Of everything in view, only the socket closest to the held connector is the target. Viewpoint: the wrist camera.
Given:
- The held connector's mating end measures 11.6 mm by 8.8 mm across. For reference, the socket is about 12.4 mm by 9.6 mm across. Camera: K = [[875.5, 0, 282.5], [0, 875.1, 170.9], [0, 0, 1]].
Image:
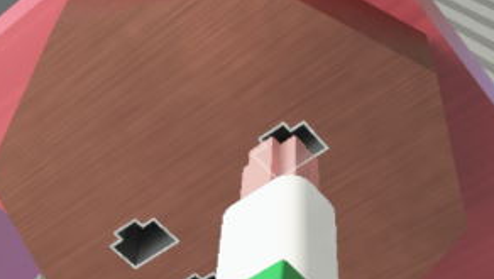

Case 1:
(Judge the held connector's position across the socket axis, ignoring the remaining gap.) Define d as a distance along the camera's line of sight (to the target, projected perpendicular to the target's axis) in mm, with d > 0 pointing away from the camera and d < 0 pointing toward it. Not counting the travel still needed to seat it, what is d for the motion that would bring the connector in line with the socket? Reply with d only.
10.4

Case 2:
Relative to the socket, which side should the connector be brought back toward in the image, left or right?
Right

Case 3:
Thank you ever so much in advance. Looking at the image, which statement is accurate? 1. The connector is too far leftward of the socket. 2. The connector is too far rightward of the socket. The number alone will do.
1
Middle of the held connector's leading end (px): [280, 163]
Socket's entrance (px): [290, 151]
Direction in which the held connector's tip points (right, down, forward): [0.02, -0.58, 0.81]
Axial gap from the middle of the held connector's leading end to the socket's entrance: 19.3 mm
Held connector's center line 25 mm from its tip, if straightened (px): [277, 256]
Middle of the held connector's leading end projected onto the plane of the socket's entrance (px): [282, 106]
